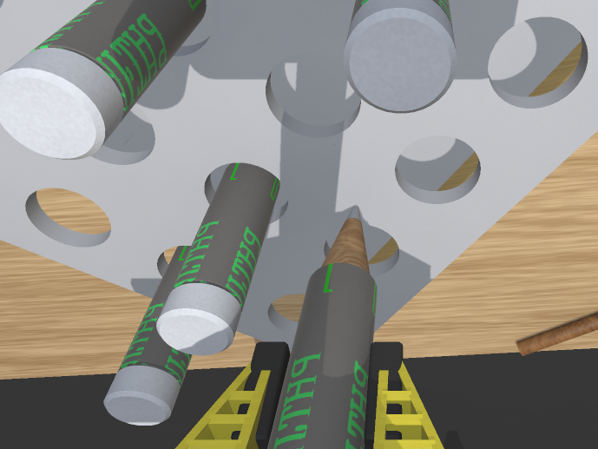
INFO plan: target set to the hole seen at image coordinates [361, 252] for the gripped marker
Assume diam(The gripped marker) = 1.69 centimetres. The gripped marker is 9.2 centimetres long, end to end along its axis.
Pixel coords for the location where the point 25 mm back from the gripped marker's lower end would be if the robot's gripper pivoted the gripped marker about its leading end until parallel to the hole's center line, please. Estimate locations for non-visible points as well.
(348, 269)
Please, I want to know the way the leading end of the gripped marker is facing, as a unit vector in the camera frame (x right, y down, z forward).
[0.00, -0.53, 0.85]
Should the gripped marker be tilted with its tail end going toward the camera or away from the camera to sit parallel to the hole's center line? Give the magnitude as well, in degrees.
7° away
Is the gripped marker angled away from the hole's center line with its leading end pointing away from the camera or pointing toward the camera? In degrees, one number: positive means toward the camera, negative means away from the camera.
-7
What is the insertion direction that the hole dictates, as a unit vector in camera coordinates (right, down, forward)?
[0.00, -0.63, 0.78]
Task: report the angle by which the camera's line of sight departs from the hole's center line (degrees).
46
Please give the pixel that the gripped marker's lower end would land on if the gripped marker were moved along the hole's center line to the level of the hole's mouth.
(355, 207)
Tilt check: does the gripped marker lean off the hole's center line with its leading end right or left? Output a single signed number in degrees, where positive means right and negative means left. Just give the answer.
1
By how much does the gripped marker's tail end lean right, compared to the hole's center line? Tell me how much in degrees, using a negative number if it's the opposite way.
-1
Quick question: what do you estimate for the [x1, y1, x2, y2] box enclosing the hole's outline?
[324, 224, 399, 277]
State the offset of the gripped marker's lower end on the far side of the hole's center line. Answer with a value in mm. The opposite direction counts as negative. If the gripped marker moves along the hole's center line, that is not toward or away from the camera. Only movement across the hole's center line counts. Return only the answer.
-19.0
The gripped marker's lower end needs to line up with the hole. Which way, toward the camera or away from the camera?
away
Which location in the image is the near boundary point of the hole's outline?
(365, 224)
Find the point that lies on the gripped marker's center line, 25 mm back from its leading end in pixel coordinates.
(347, 260)
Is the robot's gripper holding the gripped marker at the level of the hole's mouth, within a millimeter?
yes
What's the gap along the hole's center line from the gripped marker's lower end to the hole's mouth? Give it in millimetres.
0.3 mm
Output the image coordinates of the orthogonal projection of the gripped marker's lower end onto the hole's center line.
(361, 252)
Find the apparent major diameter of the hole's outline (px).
75
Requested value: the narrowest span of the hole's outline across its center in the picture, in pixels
53
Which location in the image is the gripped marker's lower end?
(355, 207)
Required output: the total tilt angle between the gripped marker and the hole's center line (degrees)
7
